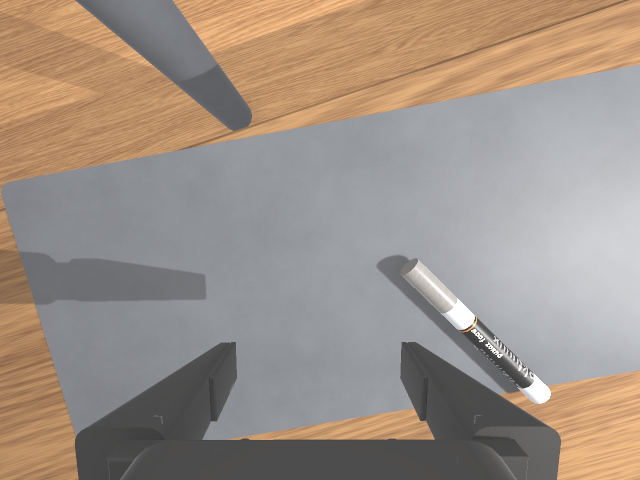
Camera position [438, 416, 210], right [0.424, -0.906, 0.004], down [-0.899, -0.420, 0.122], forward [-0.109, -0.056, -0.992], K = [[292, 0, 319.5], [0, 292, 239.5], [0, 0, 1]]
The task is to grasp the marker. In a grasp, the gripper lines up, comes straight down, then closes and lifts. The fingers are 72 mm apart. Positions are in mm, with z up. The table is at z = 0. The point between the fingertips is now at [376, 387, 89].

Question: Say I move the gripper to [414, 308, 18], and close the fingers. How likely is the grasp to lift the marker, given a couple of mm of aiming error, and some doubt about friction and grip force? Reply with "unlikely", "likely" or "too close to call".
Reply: unlikely

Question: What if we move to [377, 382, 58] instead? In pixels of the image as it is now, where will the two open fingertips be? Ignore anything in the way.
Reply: [262, 332] and [393, 332]

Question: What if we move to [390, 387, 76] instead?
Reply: [256, 320] and [406, 320]

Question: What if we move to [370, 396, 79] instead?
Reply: [221, 352] and [372, 351]

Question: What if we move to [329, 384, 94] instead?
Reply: [199, 459] and [362, 459]
